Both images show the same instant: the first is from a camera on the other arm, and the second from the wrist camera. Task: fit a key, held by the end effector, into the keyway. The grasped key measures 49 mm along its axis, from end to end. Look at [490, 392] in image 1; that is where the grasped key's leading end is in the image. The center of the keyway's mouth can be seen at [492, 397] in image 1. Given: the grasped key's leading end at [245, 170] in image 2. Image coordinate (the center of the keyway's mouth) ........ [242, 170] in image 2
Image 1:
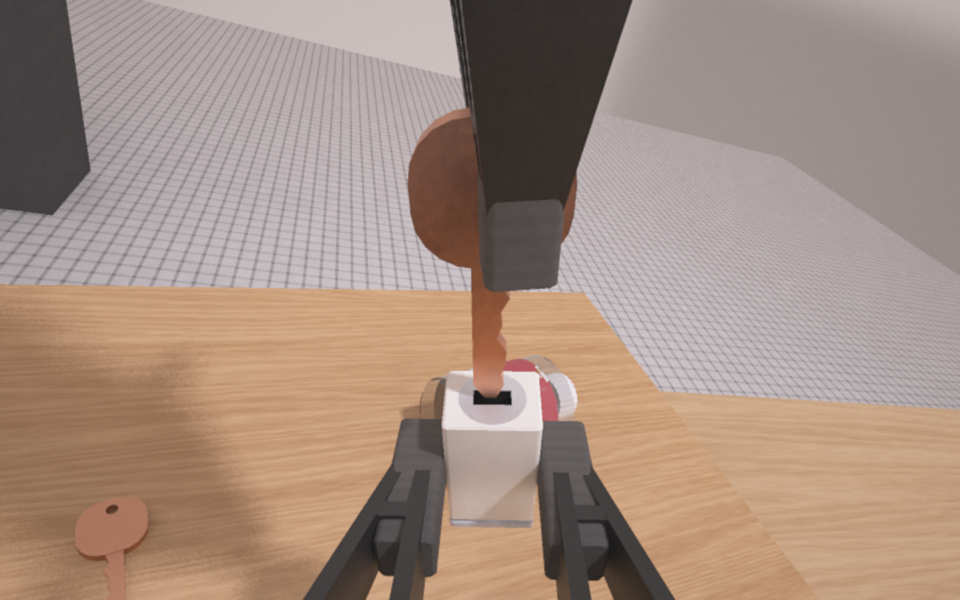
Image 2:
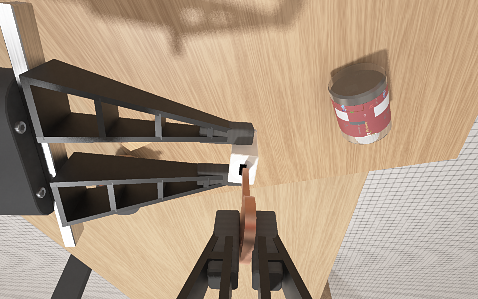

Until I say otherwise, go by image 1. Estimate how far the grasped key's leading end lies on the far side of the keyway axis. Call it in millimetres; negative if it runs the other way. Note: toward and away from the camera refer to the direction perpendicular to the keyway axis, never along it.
1.2

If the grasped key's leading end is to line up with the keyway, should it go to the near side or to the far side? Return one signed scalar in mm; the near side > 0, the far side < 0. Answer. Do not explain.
1.2

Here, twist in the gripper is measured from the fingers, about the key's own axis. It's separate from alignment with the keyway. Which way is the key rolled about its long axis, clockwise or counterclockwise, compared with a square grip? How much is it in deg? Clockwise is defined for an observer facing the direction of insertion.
Clockwise, 7°
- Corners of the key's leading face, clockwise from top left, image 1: [485, 386], [495, 386], [495, 397], [485, 397]
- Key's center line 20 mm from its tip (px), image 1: [491, 302]
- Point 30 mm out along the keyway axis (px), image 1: [493, 255]
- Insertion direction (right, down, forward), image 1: [0.01, 0.79, 0.62]
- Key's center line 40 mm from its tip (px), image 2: [246, 232]
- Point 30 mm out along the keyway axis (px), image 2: [241, 212]
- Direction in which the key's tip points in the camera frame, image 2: [0.01, -0.50, 0.87]
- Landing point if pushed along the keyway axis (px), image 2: [245, 169]
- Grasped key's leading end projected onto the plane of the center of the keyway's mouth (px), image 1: [490, 392]
